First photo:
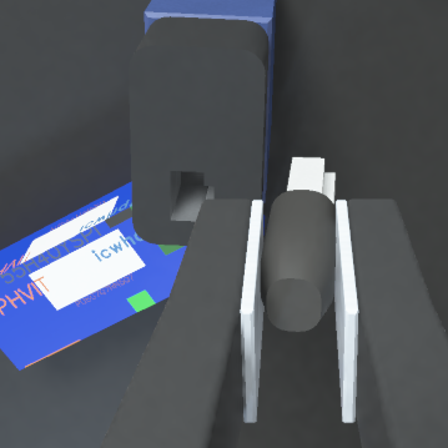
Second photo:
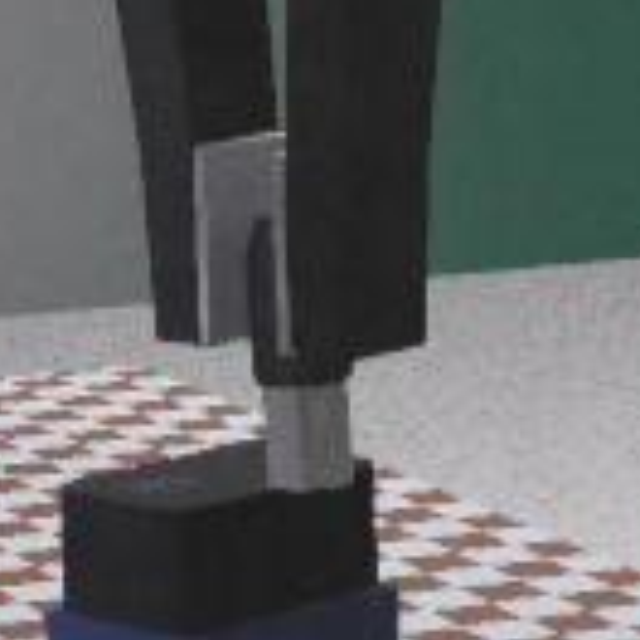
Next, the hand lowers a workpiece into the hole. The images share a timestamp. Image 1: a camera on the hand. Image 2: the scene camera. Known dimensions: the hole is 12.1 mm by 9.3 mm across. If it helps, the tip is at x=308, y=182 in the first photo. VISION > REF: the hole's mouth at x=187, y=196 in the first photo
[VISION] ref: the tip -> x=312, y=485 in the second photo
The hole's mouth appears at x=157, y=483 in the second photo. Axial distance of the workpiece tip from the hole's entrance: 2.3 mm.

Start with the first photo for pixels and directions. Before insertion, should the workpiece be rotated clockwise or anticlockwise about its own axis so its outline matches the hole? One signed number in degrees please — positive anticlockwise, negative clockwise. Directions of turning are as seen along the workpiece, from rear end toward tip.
-3

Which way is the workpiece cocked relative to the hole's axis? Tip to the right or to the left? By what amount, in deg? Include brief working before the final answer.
Tip at x=308, y=182
30 mm back along its center line: x=297, y=270
If it were straight, that would be at x=310, y=274
The difference has a component of 13.1 px to the left
At about 5.84 px/mm, that's 13.1 / 5.84 = 2.2 mm
Its rear end leans asin(2.2 / 30) = 4° that way, so its tip points to the right
=> 4 degrees right

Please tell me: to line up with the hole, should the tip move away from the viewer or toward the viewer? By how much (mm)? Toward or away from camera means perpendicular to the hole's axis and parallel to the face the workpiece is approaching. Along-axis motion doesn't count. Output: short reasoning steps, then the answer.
The first photo: tip at x=308, y=182, hole at x=187, y=196
The second photo: tip at x=312, y=485, hole at x=157, y=483
Let g be the gap along the axis, d the offset away from the first photo's camera, and s the offset to the right in the first photo
s ≈ 25.1 mm
In the first photo it looks -8.5 mm out along the axis: 0.54 g + 0.83 d - 0.12 s = -8.5
In the second photo it looks -0.6 mm out along the axis: 0.98 g - 0.14 d - 0.16 s = -0.6
Solving: g = 2.3 mm, d = -8.1 mm
=> 8.1 mm away

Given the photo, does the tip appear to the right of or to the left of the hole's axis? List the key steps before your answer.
Tip at x=308, y=182, hole at x=187, y=196
Gap along the axis ≈ 2.3 mm
Pushed straight in, it lands at x=308, y=176
Its miss has a component of 118.0 px to the right
Scale that way ≈ 4.71 px/mm
Offset = 118.0 / 4.71 = 25.1 mm
=> Right

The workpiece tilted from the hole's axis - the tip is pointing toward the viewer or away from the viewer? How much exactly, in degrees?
1 degree away

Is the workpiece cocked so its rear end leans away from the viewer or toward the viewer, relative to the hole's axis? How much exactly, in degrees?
1 degree toward
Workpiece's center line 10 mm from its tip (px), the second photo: x=306, y=415
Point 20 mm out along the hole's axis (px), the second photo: x=152, y=349
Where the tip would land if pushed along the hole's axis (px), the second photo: x=313, y=501

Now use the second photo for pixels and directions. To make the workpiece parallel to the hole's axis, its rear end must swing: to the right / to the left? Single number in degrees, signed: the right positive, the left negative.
2

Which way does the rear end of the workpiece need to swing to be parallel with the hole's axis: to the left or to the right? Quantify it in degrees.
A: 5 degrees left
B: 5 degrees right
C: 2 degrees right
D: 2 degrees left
C

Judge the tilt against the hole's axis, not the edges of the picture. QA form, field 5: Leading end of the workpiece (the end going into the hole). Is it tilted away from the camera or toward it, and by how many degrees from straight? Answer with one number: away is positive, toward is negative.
-4°
